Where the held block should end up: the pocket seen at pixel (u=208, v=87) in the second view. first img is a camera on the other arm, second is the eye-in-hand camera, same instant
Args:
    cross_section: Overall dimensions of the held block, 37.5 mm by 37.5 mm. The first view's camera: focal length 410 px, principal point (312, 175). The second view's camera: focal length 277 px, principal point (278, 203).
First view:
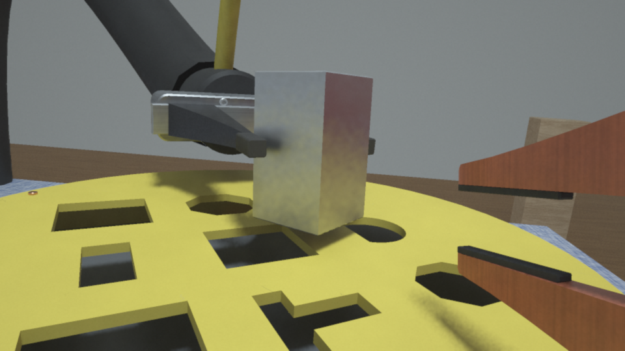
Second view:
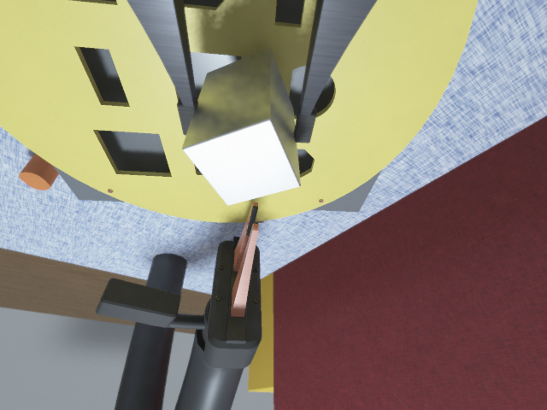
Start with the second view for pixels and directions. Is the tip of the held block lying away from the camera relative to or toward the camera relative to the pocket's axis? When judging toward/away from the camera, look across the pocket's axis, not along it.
Toward

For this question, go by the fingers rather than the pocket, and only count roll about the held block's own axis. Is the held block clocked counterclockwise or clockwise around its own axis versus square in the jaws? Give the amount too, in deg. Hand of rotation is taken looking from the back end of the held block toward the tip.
Counterclockwise, 26°

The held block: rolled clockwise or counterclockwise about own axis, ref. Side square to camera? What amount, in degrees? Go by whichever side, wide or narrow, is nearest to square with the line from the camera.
Counterclockwise, 29°

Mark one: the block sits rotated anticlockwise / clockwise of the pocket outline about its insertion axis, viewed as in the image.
anticlockwise

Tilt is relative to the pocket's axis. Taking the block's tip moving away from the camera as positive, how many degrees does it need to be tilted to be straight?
-3°

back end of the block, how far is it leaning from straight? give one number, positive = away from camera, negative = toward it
-3°

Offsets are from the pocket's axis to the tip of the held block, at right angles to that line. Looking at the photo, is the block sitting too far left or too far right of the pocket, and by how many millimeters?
Too far right, 25 mm
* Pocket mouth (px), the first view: (258, 242)
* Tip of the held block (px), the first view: (309, 217)
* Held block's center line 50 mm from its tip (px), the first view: (313, 110)
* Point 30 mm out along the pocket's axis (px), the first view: (261, 176)
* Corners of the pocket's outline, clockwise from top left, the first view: (202, 231), (282, 223), (319, 254), (226, 268)
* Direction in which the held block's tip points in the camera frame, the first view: [-0.04, 0.98, 0.19]
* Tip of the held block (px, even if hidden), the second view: (252, 91)
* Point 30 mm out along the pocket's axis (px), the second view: (200, 117)
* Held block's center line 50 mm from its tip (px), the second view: (247, 145)
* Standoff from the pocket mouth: 8 mm
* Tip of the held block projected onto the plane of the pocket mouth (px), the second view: (253, 84)
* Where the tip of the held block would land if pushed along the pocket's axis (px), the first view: (308, 232)
